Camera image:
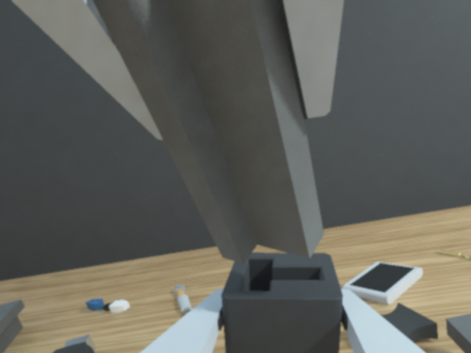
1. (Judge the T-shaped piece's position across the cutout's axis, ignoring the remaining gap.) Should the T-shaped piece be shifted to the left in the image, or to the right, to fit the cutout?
It should be shifted to the right.
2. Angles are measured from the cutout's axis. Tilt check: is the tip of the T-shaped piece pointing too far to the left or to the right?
right
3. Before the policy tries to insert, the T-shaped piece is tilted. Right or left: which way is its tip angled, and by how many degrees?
Right, 12 degrees
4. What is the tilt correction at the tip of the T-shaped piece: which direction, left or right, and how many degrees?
Left, 12°
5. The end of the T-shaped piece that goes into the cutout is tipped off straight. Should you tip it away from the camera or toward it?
toward
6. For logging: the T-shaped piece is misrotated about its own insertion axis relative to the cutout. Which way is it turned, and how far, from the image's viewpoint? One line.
clockwise 30 degrees
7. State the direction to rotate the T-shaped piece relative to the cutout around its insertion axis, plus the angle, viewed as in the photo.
counterclockwise, 30°
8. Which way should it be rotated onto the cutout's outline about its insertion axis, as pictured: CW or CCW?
CCW
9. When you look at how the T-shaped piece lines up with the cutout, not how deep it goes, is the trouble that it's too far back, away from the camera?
No
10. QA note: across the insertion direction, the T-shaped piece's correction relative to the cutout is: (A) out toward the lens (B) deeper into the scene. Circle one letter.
B
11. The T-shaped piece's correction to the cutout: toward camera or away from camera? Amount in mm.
Away from camera, 16.2 mm.
